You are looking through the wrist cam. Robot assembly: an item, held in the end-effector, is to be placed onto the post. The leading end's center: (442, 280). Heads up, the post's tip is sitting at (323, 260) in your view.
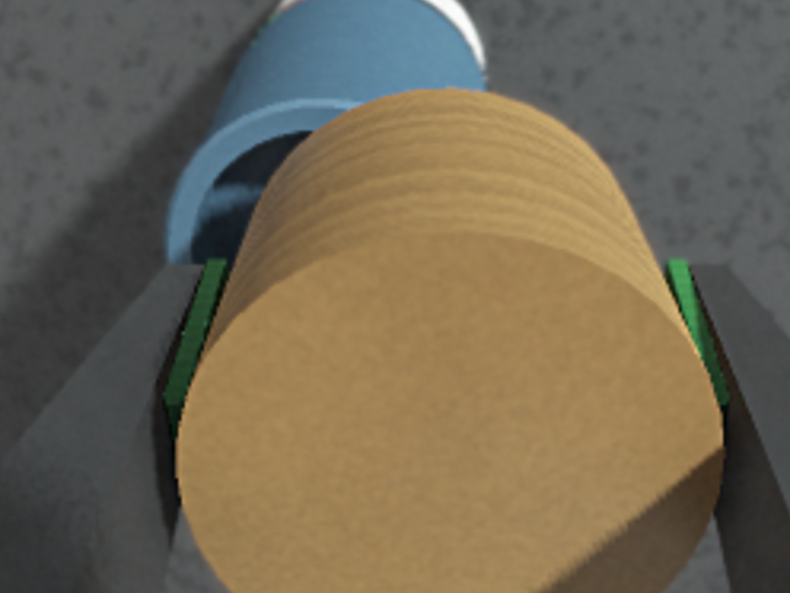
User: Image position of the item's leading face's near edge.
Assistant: (469, 89)
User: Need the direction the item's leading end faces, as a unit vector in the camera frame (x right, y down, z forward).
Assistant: [-0.02, -0.37, 0.93]
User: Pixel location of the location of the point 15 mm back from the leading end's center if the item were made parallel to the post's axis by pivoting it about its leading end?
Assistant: (442, 366)
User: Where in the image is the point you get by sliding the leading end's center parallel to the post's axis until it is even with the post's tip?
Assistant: (442, 257)
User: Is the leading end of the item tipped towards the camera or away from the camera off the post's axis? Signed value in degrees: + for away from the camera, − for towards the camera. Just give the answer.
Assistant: 0
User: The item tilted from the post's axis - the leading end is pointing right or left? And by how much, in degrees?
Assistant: 1 degree left
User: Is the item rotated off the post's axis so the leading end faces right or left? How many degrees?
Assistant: 1 degree left
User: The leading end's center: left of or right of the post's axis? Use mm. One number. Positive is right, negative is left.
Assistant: 10
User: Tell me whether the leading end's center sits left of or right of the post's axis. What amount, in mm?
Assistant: 10 mm right
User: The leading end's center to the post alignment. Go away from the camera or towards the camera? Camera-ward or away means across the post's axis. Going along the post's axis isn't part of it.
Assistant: Away
